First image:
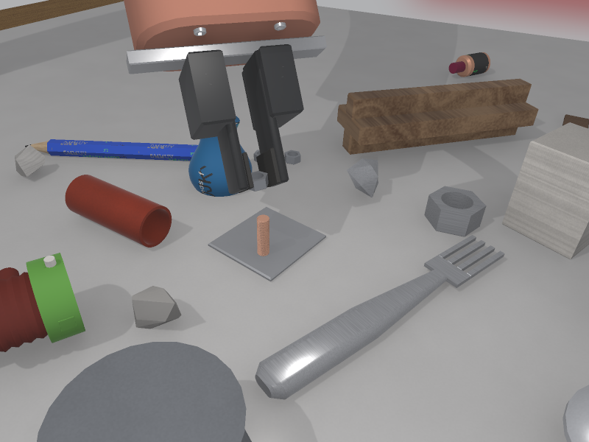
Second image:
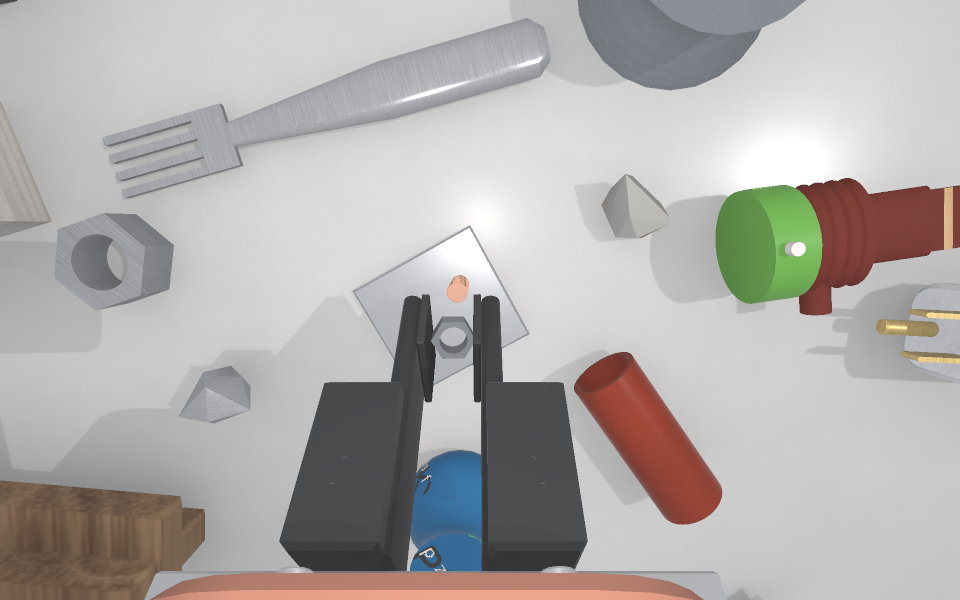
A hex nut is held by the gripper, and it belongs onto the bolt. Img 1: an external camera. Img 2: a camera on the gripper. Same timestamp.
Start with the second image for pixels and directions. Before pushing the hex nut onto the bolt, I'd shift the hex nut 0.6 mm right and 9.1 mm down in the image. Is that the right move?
No. That move goes the wrong way. Tilt the hex nut's back end 5° left and 6° up in the image, pivoting on its leading end. Shift the hex nut 0.6 mm right and 9.1 mm up in the image. Then guide it straight on.
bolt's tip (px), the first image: (263, 218)
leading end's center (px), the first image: (257, 186)
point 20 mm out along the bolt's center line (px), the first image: (263, 180)
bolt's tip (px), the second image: (457, 292)
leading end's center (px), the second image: (452, 333)
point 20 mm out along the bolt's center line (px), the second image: (453, 304)
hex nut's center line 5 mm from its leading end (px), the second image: (453, 340)
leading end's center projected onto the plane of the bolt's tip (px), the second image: (455, 324)
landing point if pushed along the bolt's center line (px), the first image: (257, 207)
